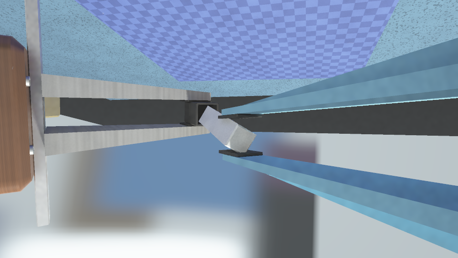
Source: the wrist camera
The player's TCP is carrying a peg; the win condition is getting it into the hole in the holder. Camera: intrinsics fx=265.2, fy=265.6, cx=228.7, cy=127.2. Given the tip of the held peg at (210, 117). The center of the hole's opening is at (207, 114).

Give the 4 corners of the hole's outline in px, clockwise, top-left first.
(198, 104), (216, 104), (216, 124), (197, 124)
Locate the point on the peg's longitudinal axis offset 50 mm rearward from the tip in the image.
(238, 138)
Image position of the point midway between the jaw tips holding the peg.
(229, 134)
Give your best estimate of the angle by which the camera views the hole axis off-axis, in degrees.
19 degrees
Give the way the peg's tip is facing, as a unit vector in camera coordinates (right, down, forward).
[-0.34, -0.24, 0.91]
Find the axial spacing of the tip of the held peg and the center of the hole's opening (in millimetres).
9 mm
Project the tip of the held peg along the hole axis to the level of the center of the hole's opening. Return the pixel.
(206, 116)
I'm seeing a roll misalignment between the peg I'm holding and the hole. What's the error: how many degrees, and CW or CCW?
28° CW
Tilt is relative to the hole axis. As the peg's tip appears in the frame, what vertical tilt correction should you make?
Tip tilted down
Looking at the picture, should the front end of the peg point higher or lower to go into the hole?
lower
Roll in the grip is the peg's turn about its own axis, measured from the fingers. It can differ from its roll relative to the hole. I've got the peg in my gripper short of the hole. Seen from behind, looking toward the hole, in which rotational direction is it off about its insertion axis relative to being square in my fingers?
Clockwise
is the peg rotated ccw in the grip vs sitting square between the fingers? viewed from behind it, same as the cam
no
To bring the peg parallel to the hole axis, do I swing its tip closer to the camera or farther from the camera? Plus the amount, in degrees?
Closer, 1 degree
